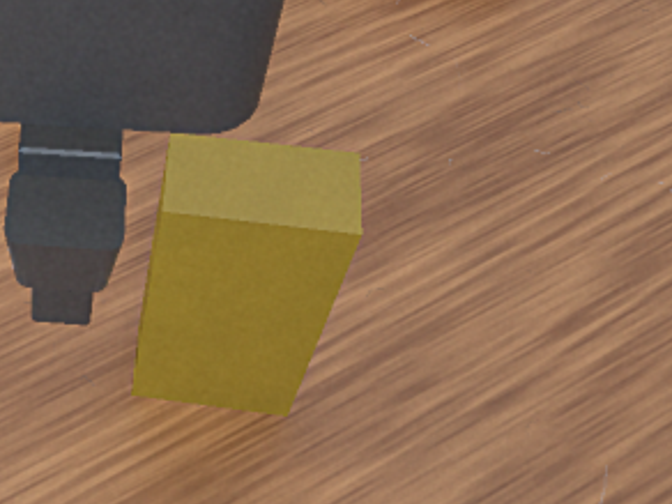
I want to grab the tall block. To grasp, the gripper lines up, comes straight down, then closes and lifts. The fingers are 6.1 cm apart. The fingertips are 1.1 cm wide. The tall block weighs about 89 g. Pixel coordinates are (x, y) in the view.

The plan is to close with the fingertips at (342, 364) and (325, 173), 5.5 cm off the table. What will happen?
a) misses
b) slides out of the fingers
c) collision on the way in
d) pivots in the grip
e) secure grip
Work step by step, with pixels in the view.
Way in: clear.
The fingers overlap it by 3.2 cm from their tips.
Width at the pads: 2.4 cm
Once gripped, the pads press on it head-on.
Weight: about 89 g
Center of mass: (233, 286), 2.2 cm horizontally from the middle of where it's gripped
The pads can hold that.
Answer: e
